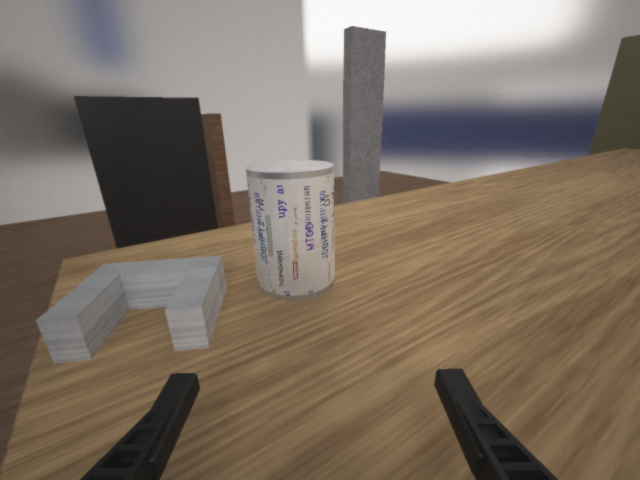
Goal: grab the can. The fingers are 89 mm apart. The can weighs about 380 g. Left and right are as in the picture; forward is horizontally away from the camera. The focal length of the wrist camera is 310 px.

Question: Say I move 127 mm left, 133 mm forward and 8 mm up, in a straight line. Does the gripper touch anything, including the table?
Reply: No.

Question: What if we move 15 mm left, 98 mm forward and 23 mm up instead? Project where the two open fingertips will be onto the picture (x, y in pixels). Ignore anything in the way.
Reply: (225, 234) and (363, 231)

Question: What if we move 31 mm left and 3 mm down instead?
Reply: (119, 388) and (351, 384)

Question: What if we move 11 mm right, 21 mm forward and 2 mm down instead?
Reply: (242, 346) and (443, 343)

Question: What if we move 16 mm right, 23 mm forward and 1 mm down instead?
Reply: (253, 340) and (451, 337)

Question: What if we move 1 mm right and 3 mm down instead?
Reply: (203, 386) and (436, 382)

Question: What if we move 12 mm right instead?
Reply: (230, 380) and (465, 376)

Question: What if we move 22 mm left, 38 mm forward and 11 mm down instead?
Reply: (186, 340) and (362, 337)

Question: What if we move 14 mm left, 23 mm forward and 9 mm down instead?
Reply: (189, 357) and (384, 353)
